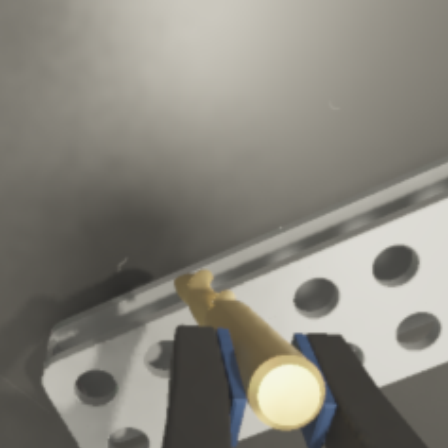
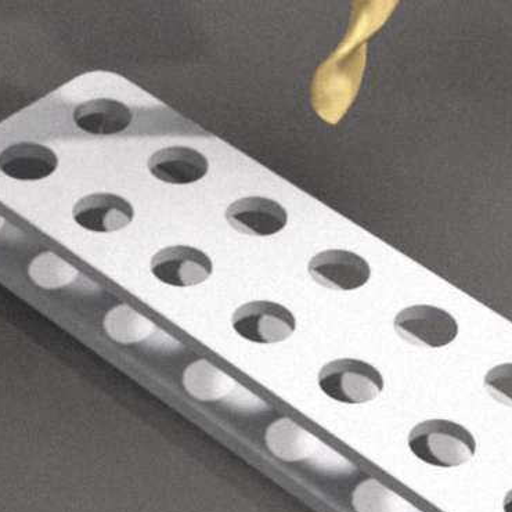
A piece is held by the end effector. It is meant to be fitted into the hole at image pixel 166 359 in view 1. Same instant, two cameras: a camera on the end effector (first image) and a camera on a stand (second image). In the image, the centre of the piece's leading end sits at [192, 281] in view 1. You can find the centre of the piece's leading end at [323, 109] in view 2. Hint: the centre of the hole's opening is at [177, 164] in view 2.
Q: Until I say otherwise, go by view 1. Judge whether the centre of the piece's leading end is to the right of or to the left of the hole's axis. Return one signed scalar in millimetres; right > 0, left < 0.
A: 14.5
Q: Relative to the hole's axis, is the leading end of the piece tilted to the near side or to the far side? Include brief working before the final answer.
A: Leading end at [192, 281]
50 mm back along its center line: [225, 319]
If it were straight, that would be at [219, 371]
The difference has a component of 45.0 px to the near side
At about 3.48 px/mm, that's 45.0 / 3.48 = 12.9 mm
Its tail end leans asin(12.9 / 50) = 15° that way, so its leading end points to the far side
=> far side
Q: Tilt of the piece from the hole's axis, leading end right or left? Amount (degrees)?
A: 4 deg left
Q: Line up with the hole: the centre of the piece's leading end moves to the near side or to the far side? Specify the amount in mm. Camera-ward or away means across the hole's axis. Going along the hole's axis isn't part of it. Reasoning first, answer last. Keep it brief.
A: View 1: leading end at [192, 281], hole at [166, 359]
View 2: leading end at [323, 109], hole at [177, 164]
Let g be the gap along the axis, d the offset away from view 1's camera, and s the offset to the right in view 1
s ≈ 14.5 mm
In view 1 it looks -23.4 mm out along the axis: 0.56 g + 0.83 d - 0.05 s = -23.4
In view 2 it looks 17.5 mm out along the axis: 0.77 g - 0.38 d - 0.51 s = 17.5
Solving: g = 14.1 mm, d = -36.9 mm
=> 36.9 mm to the far side
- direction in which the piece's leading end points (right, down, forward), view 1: [-0.03, -0.08, 1.00]
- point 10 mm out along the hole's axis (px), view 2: [179, 135]
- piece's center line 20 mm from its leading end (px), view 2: [350, 50]
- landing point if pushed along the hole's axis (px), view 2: [318, 149]
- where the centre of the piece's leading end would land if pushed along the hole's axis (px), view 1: [187, 263]
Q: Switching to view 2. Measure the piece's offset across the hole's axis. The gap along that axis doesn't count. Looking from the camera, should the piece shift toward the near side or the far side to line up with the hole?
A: Near side
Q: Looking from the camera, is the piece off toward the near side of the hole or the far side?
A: Far side
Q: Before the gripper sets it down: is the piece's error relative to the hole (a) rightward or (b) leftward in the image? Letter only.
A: a
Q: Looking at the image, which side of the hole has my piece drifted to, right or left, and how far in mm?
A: Right, 38.0 mm
